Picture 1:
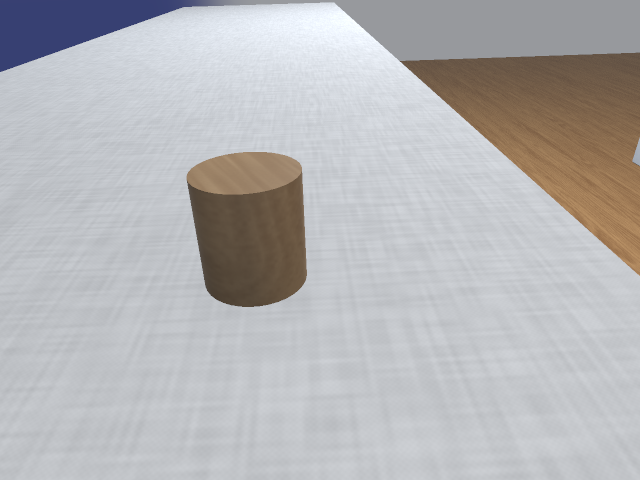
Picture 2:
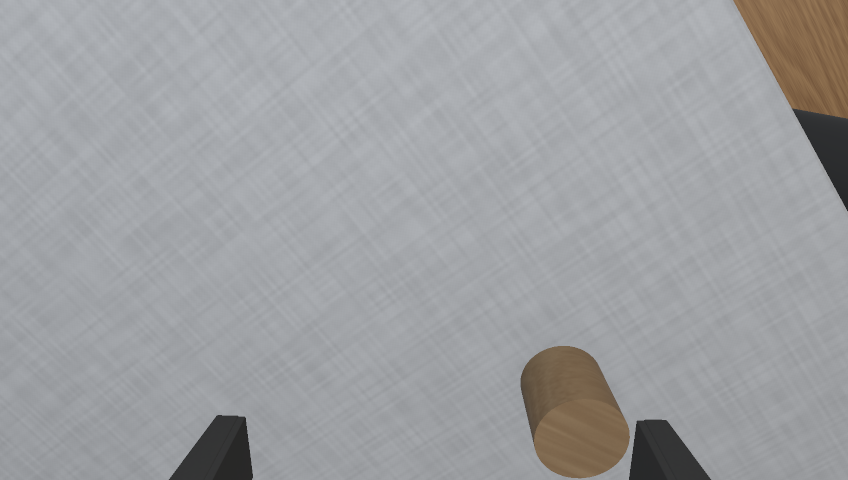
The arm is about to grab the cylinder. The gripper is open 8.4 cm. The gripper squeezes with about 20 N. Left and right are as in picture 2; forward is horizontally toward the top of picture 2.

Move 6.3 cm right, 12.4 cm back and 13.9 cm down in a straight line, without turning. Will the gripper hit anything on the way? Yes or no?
No
